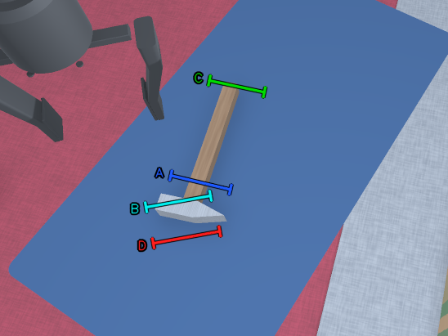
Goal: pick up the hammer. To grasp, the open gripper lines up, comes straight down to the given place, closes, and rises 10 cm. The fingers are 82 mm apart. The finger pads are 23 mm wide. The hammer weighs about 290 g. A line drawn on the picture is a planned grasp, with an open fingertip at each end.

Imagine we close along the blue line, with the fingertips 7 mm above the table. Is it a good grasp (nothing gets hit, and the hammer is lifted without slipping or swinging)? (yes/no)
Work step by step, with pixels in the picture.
Open fingertips: (170, 175) and (230, 189)
Way in: clear.
The fingers overlap it by 10 mm from their tips.
Width at the pads: 19 mm
Once gripped, the pads press on it head-on.
Weight: about 290 g
Center of mass: (189, 201), 29 mm horizontally from the middle of where it's gripped
The pads can hold that.
Answer: yes
